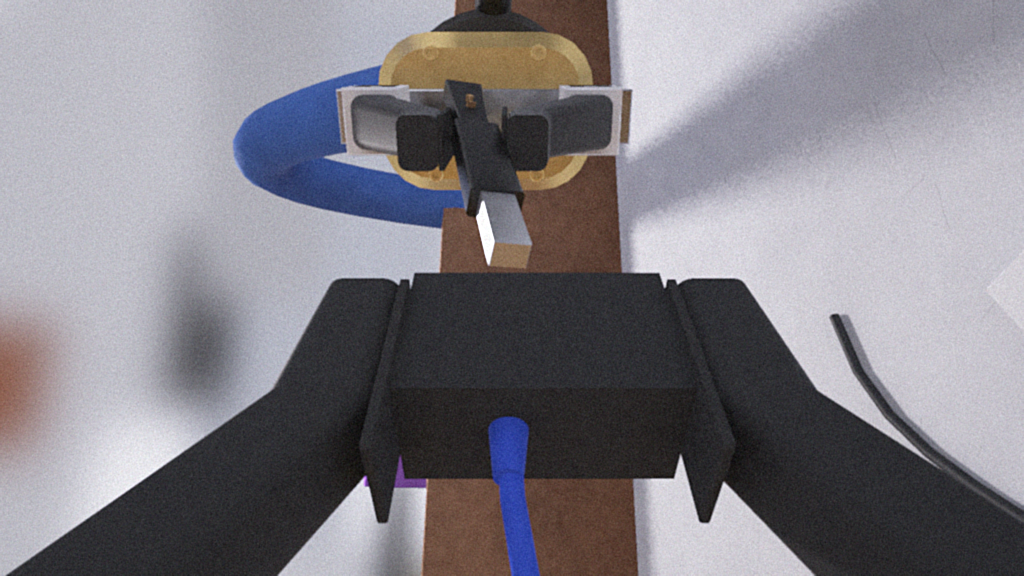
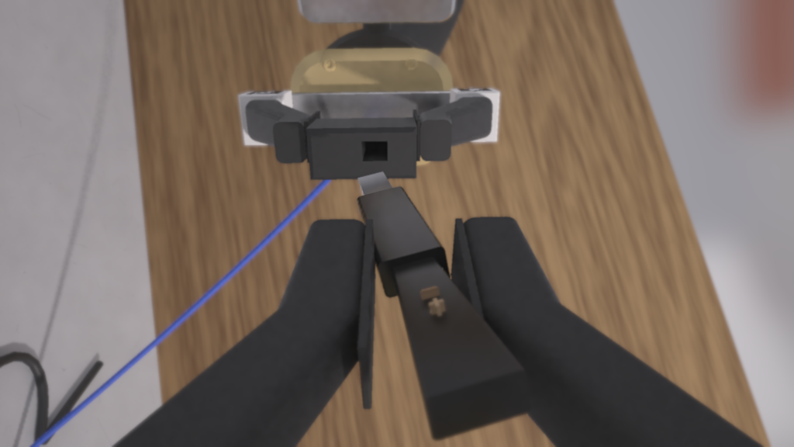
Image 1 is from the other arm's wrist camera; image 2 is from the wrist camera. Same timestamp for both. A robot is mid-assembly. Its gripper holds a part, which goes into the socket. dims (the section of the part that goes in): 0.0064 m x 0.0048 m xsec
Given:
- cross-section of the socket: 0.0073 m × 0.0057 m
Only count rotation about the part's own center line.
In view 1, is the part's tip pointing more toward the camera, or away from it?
toward
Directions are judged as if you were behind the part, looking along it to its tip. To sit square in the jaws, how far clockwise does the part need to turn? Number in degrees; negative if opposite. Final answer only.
11.2
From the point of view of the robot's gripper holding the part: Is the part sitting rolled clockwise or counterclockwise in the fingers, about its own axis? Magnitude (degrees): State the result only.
11.2° counterclockwise
